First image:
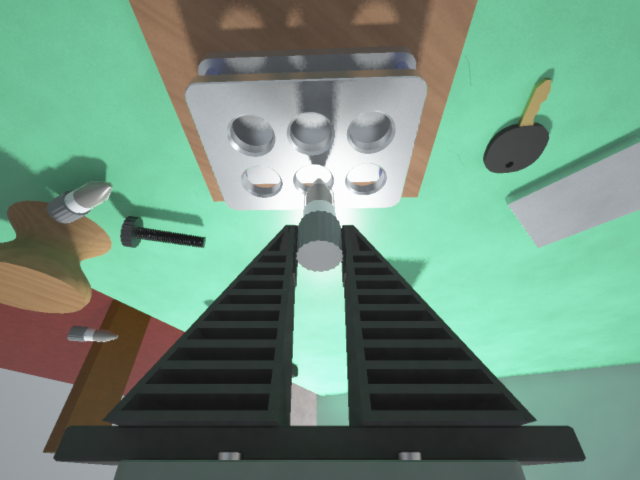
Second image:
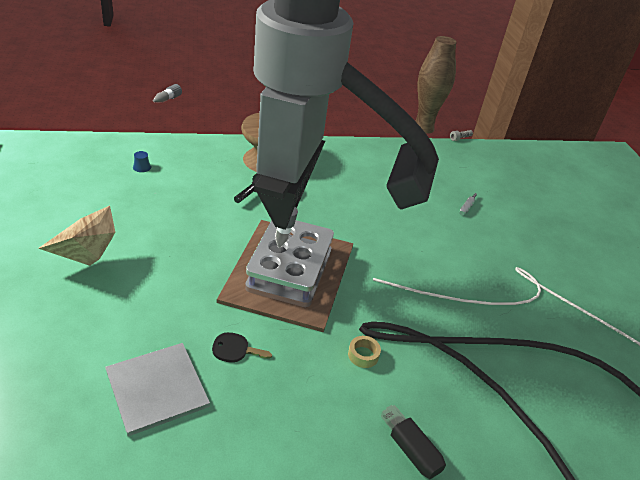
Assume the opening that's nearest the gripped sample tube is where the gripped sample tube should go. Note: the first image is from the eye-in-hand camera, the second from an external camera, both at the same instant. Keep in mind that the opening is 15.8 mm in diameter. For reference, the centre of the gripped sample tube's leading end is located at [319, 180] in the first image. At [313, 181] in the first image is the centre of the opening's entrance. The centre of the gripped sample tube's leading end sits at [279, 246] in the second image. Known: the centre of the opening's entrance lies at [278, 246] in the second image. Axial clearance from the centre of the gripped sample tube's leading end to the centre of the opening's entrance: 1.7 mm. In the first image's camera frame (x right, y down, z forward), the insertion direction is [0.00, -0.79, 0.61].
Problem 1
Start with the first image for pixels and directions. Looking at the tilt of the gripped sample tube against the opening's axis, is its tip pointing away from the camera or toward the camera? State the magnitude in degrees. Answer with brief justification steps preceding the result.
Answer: If it were straight, the gripped sample tube would be seen about 41° from end-on
It's seen about 34° from end-on
Its back end leans 41 - 34 = 7° toward the camera, so its tip points away from the camera
Answer: Away, 7°
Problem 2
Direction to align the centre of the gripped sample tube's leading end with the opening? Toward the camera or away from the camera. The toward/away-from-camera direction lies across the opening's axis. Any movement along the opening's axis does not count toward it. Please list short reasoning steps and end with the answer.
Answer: The first image: tip at [319, 180], opening at [313, 181]
The second image: tip at [279, 246], opening at [278, 246]
Let g be the gap along the axis, d the offset away from the first image's camera, and s the offset to the right in the first image
s ≈ 2.3 mm
In the first image it looks -0.3 mm out along the axis: 0.65 g + 0.76 d - 0.01 s = -0.3
In the second image it looks 1.1 mm across the axis (right is positive): -0.96 d - 0.29 s = 1.1
Solving: g = 1.7 mm, d = -1.8 mm
Answer: Away
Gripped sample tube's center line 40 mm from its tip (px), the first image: [319, 249]
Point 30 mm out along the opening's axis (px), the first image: [312, 235]
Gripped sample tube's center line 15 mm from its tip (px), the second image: [282, 234]
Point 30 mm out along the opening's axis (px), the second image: [280, 219]
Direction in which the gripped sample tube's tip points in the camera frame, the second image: [-0.23, 0.72, 0.66]
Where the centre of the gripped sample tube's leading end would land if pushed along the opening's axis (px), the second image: [279, 248]
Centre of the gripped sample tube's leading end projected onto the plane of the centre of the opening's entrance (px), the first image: [319, 178]
